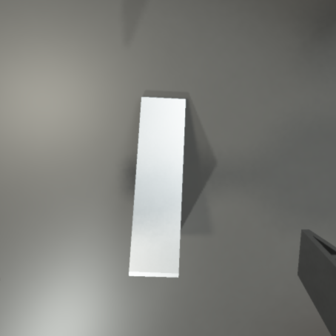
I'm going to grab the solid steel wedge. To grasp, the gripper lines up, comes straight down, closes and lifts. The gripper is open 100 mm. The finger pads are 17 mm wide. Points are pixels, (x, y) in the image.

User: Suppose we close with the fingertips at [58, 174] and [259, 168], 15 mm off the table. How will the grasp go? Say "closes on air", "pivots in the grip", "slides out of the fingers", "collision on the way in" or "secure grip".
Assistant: secure grip
